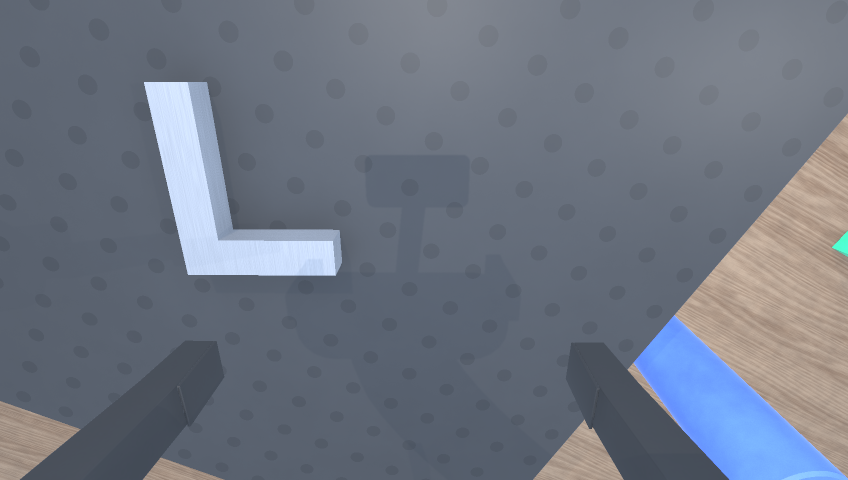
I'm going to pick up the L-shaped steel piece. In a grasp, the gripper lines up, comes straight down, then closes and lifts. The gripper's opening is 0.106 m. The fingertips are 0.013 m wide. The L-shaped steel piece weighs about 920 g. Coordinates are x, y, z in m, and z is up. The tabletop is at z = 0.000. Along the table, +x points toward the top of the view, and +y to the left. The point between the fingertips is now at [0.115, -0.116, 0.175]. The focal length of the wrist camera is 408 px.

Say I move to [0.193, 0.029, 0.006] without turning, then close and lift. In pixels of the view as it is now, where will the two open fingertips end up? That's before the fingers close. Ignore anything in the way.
[96, 84] and [264, 84]

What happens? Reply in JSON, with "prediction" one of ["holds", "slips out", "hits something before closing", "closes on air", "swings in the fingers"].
{"prediction": "swings in the fingers"}

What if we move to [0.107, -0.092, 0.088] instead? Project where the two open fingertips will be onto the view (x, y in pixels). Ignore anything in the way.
[258, 264] and [465, 265]

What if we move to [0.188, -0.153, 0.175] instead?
[321, 108] and [764, 108]
